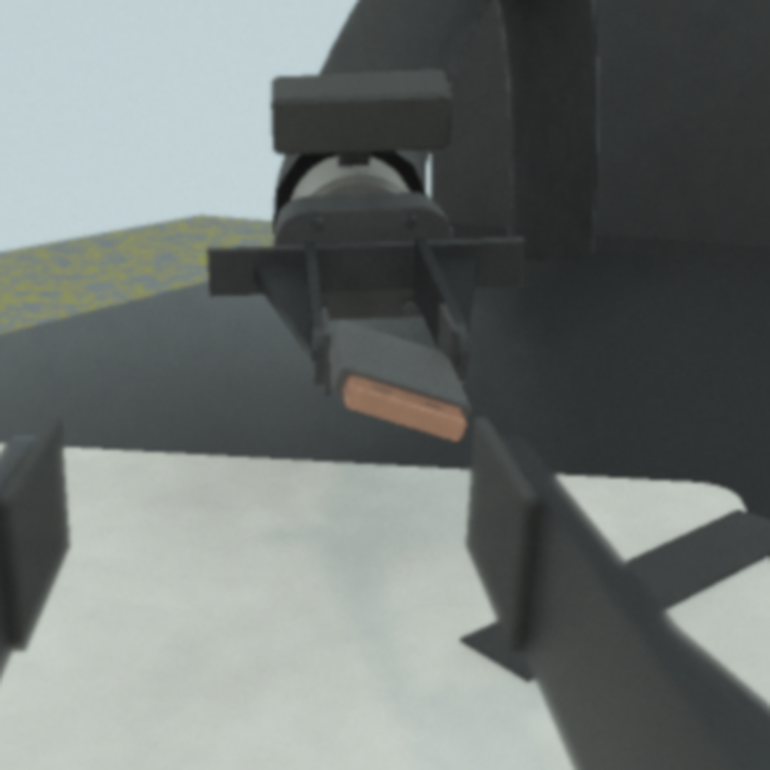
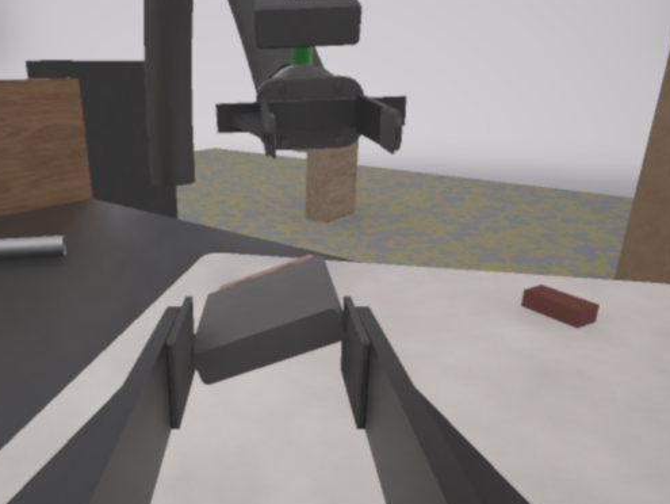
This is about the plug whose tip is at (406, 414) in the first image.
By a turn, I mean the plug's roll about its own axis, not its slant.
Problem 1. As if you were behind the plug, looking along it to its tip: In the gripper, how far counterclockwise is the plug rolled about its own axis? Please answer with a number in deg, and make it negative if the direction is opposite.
20
